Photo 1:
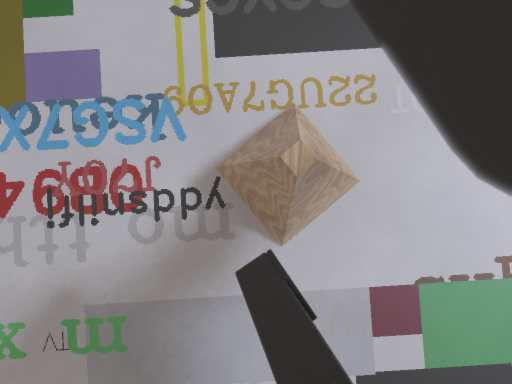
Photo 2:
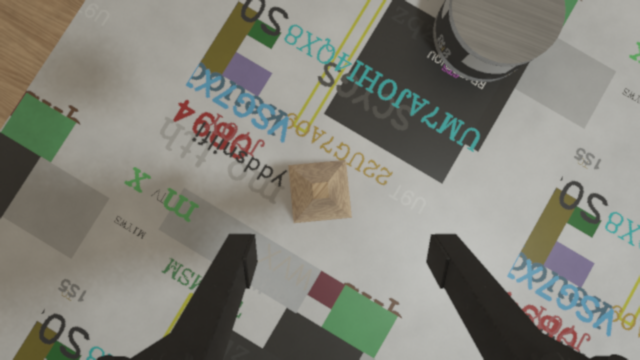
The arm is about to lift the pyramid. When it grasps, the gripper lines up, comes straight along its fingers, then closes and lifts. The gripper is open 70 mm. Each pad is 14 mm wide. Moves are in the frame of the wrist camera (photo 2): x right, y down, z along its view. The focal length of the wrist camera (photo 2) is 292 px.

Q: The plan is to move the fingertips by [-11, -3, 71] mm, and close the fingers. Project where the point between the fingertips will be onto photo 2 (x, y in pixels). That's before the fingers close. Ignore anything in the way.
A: [316, 217]

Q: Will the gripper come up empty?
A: Yes

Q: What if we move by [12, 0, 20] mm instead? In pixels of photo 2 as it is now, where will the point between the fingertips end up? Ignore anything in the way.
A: [365, 238]

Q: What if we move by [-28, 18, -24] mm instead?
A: [262, 319]
